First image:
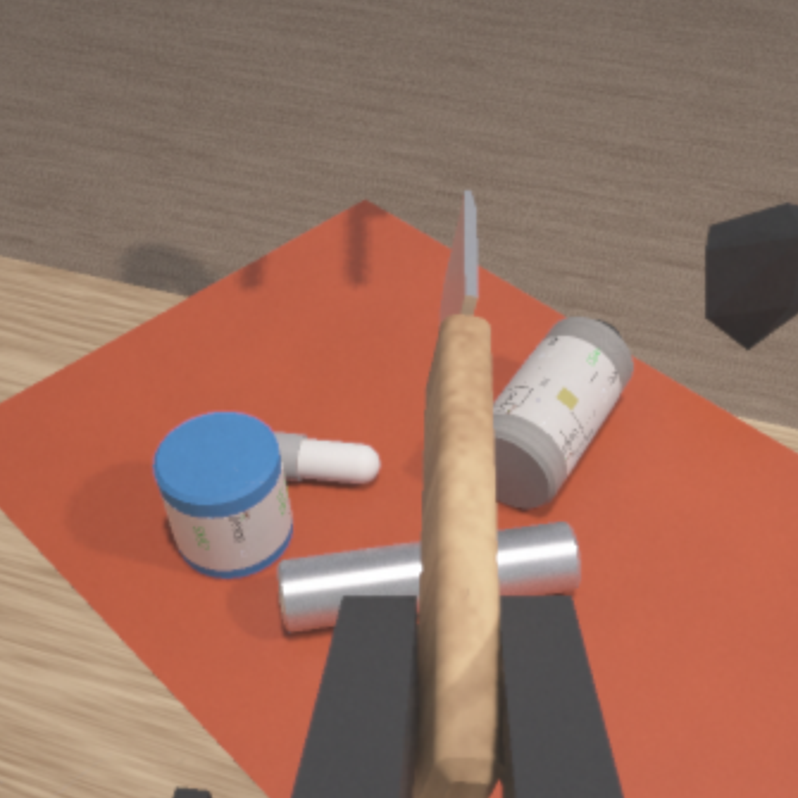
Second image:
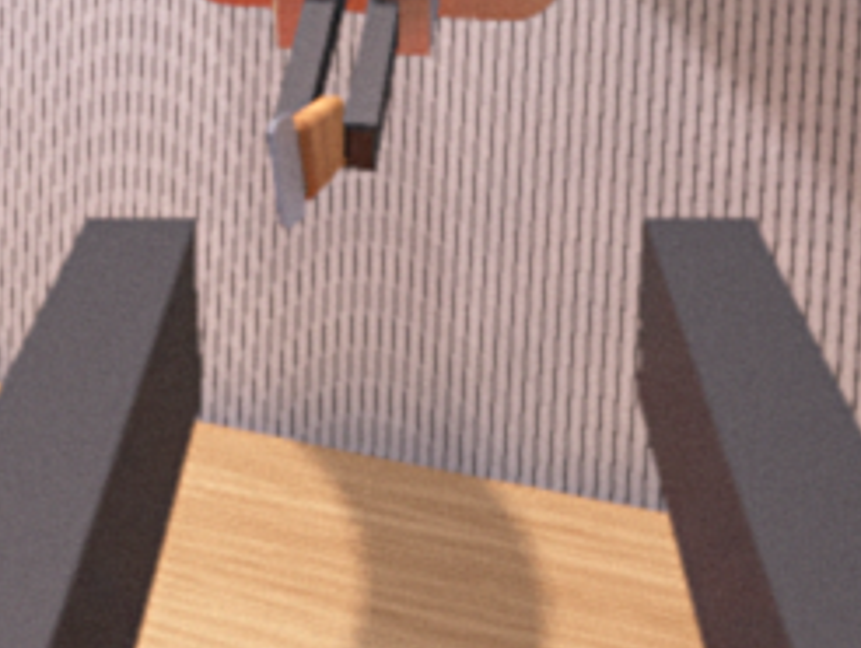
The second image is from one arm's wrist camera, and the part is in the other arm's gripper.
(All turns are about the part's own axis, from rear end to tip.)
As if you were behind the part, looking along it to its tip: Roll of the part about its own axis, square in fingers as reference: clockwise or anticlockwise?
Clockwise

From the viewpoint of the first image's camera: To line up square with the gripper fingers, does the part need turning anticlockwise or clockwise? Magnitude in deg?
Anticlockwise, 11°

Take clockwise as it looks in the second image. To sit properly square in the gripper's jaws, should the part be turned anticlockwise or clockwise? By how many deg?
Clockwise, 11°
